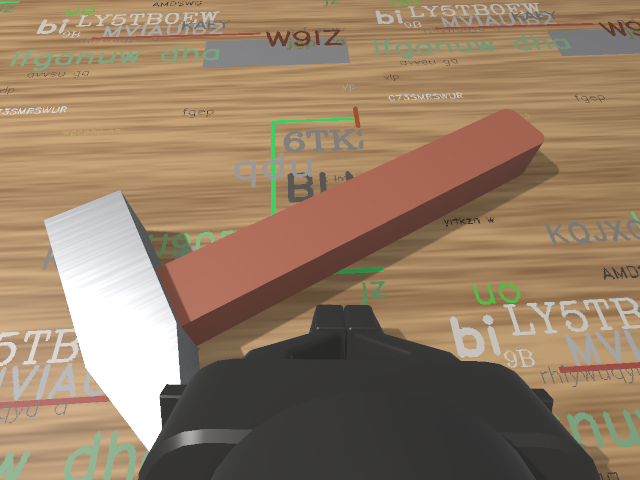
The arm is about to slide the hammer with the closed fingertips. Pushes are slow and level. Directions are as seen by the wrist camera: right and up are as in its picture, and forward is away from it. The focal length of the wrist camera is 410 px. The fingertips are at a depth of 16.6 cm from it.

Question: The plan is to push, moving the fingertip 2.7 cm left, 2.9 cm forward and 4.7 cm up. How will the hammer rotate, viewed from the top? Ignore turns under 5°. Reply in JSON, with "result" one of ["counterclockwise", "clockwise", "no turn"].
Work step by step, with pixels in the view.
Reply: The push goes from [343, 328] to [283, 215].
In the view, it goes mostly up.
The center of mass is at [158, 303].
The push's line passes right of the center of mass.
Pushing up, right of the center of mass, turns it counterclockwise.
Answer: {"result": "counterclockwise"}
